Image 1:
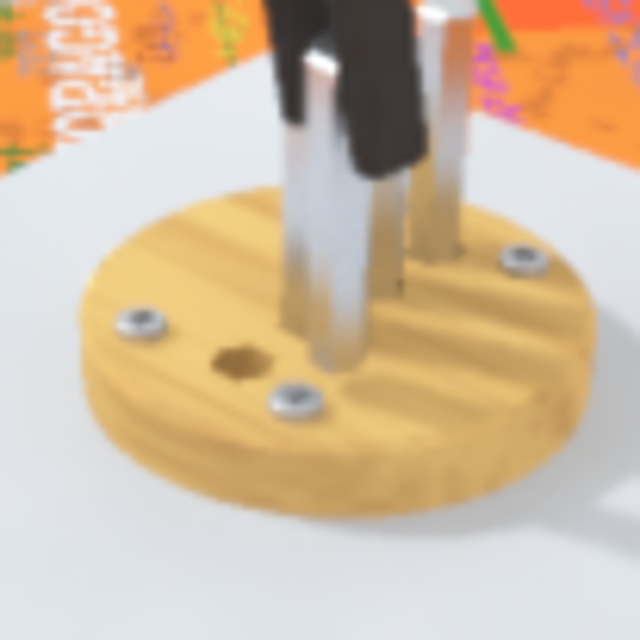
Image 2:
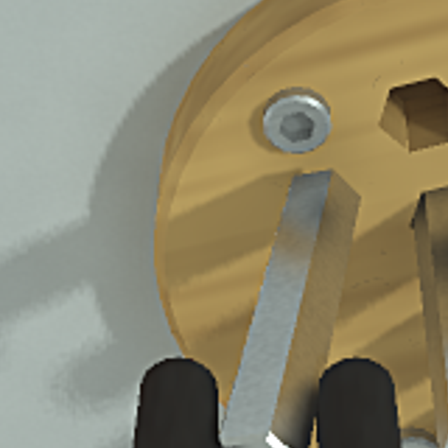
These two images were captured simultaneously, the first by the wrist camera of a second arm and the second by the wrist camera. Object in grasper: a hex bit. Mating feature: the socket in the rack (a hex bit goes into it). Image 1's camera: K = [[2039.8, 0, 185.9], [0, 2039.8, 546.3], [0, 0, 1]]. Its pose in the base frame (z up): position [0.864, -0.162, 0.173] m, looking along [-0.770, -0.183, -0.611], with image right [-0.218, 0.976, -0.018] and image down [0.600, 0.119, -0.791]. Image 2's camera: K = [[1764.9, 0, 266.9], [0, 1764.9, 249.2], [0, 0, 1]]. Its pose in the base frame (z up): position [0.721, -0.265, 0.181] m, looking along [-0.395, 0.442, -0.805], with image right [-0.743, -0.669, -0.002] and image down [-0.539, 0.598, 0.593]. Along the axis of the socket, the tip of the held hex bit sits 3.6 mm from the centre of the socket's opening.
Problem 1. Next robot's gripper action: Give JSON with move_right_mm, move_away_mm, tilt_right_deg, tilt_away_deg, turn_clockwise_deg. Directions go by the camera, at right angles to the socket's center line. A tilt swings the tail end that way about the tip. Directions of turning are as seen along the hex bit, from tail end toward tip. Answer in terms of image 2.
{"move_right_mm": 10.6, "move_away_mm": -6.8, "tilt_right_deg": 7, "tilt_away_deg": 7, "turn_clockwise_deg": -1}
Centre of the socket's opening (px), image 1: [243, 362]
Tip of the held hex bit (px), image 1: [337, 357]
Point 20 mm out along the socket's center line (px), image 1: [243, 223]
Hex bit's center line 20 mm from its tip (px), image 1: [339, 231]
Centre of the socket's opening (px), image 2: [422, 115]
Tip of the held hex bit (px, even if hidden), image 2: [322, 200]
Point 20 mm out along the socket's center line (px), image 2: [437, 233]
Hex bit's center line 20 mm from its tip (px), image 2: [296, 305]
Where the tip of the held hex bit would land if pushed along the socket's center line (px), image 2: [321, 180]
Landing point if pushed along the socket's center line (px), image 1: [337, 381]
